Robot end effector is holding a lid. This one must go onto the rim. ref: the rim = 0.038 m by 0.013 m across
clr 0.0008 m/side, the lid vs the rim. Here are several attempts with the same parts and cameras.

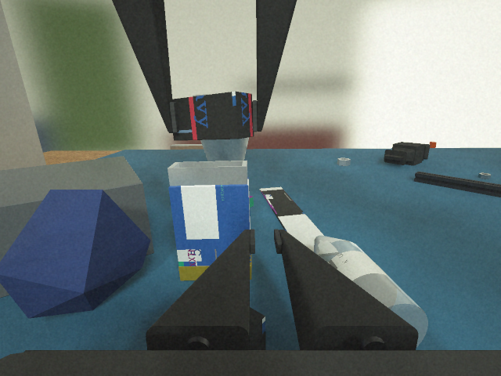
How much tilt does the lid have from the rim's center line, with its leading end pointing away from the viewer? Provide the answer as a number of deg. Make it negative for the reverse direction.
-5
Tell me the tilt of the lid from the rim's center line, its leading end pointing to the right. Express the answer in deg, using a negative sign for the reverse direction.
1
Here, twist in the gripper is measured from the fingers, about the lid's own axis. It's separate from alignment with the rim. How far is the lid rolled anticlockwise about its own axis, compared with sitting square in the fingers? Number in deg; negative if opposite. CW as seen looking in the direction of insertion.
-27
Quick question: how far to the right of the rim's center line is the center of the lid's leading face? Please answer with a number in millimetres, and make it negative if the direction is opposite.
3.2
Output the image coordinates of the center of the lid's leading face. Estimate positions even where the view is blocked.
(213, 138)
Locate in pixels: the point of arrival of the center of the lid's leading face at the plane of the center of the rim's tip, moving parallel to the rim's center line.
(214, 156)

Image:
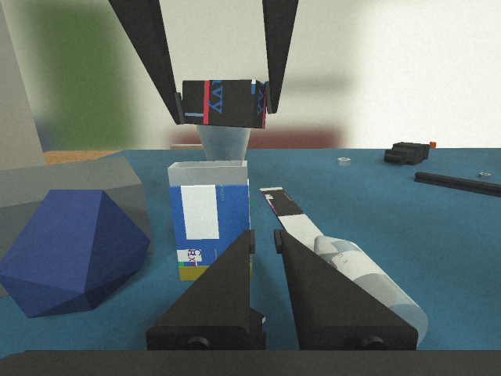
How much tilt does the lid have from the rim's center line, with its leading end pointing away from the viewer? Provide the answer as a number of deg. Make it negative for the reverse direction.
-6
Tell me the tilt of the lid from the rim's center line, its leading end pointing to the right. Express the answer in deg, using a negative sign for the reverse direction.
-6
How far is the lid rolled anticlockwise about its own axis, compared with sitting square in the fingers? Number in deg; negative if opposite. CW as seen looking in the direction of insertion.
-22
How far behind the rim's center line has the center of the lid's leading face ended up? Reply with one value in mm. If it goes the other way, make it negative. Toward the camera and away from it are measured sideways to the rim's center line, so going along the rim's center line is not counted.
18.1
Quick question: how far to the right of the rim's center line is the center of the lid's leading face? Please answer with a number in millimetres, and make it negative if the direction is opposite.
8.8
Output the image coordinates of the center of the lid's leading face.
(223, 126)
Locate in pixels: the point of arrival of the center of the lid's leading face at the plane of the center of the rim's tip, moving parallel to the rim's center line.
(225, 156)

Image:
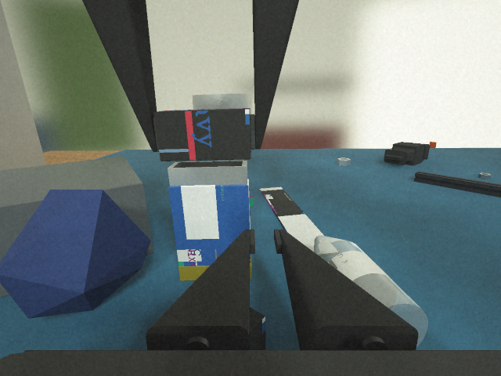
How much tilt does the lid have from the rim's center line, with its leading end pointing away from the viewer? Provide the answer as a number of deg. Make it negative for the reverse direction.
0
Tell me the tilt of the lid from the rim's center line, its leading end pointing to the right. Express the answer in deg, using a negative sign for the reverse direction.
0
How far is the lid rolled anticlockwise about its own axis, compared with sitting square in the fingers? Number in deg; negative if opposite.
0
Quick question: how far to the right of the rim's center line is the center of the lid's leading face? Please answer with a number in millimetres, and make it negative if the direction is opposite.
0.0
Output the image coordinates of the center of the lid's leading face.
(208, 156)
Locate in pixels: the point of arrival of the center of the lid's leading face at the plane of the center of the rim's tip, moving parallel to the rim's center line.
(209, 164)

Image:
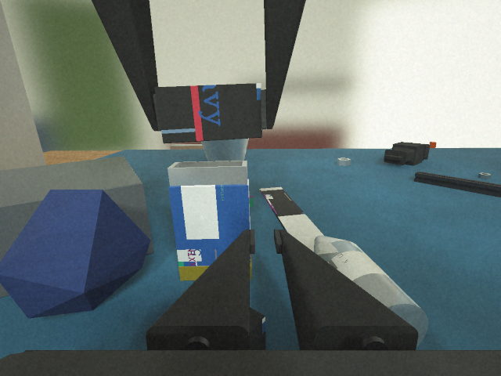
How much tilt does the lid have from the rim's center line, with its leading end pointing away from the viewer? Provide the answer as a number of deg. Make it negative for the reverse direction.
2
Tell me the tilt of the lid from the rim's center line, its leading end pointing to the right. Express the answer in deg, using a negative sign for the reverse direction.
1
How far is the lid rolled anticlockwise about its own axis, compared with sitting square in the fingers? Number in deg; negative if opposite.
15
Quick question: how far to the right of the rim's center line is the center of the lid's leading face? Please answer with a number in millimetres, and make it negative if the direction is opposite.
3.2
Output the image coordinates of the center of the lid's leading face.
(213, 137)
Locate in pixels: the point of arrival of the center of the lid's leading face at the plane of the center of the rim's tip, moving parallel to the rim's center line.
(215, 167)

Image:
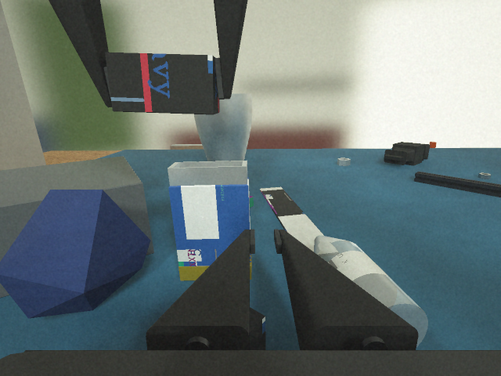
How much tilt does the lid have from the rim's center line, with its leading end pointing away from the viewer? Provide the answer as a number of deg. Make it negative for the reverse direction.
1
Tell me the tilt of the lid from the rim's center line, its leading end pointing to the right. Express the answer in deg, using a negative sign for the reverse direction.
-3
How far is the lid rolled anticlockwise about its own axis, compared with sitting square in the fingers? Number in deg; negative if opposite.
0
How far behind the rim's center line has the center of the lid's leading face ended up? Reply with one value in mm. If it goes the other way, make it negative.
-3.7
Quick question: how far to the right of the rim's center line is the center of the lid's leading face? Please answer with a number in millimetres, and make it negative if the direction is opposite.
-15.8
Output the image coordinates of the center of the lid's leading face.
(169, 112)
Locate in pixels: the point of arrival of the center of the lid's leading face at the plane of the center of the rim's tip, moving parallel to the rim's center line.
(176, 168)
